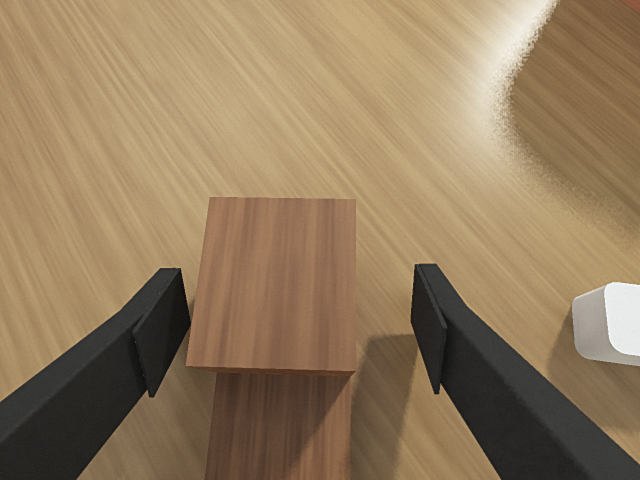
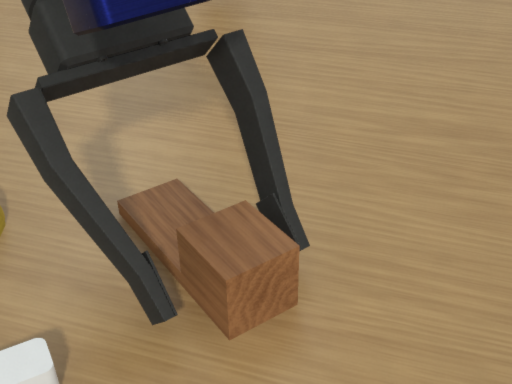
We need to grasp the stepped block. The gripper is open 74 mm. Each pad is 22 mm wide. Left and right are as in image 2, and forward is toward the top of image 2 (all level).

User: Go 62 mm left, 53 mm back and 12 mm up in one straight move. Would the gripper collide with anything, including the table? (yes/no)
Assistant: yes
